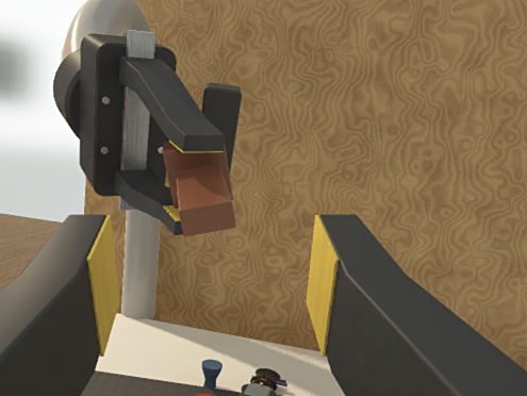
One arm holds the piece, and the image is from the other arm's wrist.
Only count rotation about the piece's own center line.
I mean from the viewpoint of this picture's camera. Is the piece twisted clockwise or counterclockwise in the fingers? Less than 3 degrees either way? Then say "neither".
counterclockwise
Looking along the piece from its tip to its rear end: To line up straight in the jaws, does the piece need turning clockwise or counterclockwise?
clockwise
